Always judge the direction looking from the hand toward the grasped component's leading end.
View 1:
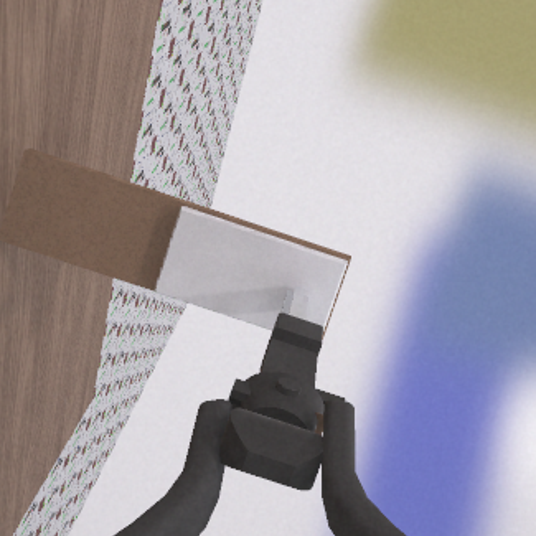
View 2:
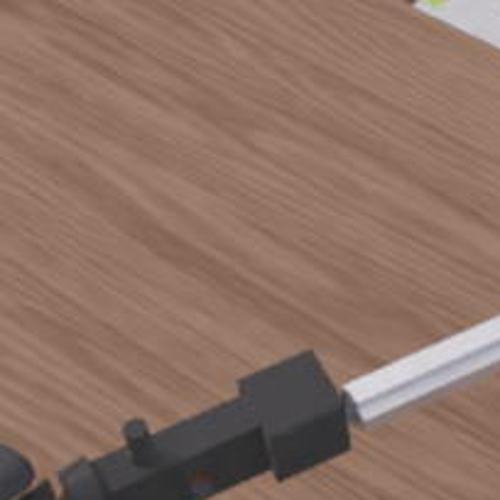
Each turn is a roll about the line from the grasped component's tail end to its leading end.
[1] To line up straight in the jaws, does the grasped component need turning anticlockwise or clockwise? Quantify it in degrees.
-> Anticlockwise, 19 deg
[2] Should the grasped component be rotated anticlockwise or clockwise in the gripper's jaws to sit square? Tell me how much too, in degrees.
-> Anticlockwise, 19 deg
